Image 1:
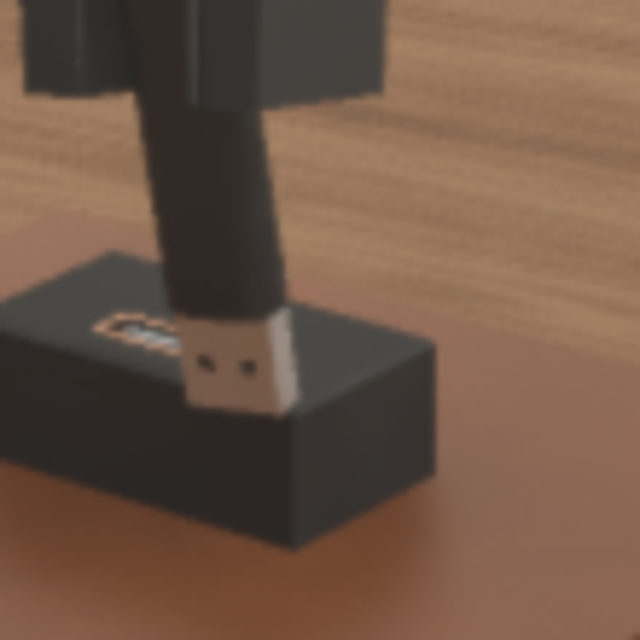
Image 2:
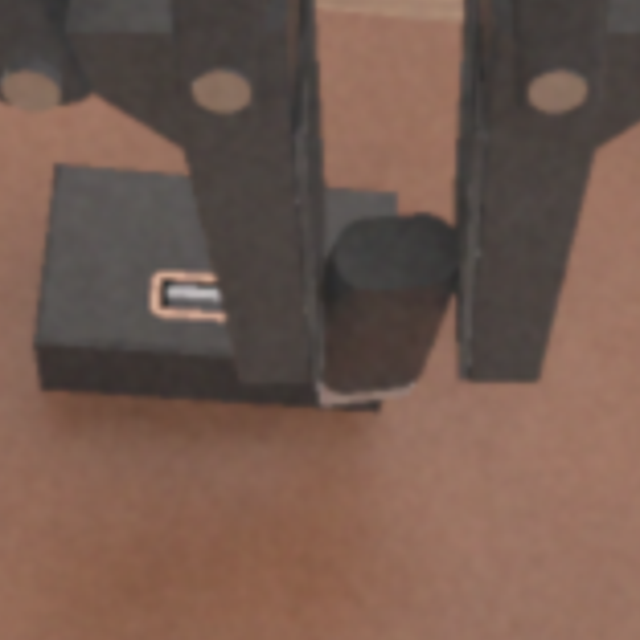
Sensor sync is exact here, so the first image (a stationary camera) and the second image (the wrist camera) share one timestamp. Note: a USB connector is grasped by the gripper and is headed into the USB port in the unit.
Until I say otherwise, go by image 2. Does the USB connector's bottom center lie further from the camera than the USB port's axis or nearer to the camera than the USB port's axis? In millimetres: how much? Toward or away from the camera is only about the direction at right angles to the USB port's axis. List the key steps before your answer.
Image 2: bottom at (363, 384), USB port at (204, 296)
Image 1: bottom at (243, 402), USB port at (155, 334)
Let g be the gap along the axis, d the offset away from image 2's camera, and s the offset to the right in image 2
s ≈ 23.1 mm
In image 2 it looks -9.8 mm out along the axis: 0.43 g + 0.89 d - 0.12 s = -9.8
In image 1 it looks -7.6 mm out along the axis: 0.93 g + 0.25 d - 0.27 s = -7.6
Solving: g = 0.8 mm, d = -8.3 mm
=> Nearer, 8.3 mm
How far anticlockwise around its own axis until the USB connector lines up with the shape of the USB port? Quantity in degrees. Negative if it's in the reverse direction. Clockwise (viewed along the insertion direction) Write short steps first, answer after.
Across its bottom, its midline runs from (318, 389) to (408, 379)
Matched to the USB port, that would run from (318, 382) to (408, 387)
So it's rolled about 10° anticlockwise
=> -10
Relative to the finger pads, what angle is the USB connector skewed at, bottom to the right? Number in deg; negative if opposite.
-5
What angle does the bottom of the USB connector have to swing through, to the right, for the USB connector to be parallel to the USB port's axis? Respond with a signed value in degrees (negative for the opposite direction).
-3
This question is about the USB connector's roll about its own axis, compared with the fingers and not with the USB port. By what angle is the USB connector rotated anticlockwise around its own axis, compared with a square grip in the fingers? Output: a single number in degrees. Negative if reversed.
8
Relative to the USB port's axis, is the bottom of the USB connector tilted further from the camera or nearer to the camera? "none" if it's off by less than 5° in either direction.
Further
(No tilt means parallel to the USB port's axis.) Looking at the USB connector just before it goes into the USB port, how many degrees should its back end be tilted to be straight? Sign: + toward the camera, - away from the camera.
-8°
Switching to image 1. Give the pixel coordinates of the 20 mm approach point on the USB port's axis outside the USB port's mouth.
(153, 171)
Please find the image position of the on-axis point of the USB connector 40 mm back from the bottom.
(193, 72)
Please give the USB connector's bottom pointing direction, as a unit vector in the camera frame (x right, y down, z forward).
[0.13, 0.86, 0.49]
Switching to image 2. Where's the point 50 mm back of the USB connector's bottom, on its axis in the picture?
(394, 261)
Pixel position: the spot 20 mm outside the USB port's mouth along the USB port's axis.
(211, 227)
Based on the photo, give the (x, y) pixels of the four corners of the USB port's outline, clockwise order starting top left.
(159, 277), (251, 284), (249, 316), (156, 309)
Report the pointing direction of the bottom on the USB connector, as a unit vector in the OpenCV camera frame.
[-0.08, 0.28, 0.96]
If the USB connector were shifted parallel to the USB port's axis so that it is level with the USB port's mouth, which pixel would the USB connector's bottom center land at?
(362, 387)
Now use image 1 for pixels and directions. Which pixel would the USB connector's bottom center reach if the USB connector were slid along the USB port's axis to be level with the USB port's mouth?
(243, 409)
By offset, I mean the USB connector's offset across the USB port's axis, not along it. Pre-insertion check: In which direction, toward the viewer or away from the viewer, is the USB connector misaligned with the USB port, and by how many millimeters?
Toward the viewer, 22.5 mm
